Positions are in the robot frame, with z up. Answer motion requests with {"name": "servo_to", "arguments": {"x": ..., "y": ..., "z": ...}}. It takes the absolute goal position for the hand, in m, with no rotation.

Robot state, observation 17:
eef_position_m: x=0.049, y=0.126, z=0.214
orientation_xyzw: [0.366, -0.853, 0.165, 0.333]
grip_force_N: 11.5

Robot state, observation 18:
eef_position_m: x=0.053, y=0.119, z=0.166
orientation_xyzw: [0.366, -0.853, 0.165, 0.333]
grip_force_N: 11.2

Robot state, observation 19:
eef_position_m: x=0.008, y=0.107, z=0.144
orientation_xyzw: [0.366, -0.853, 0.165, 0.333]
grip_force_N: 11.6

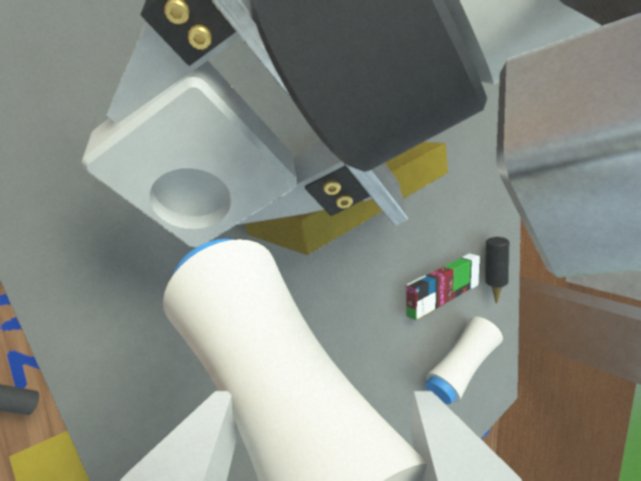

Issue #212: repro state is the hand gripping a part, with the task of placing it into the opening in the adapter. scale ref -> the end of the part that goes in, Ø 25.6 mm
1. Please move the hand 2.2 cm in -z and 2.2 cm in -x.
{"name": "servo_to", "arguments": {"x": -0.014, "y": 0.107, "z": 0.122}}
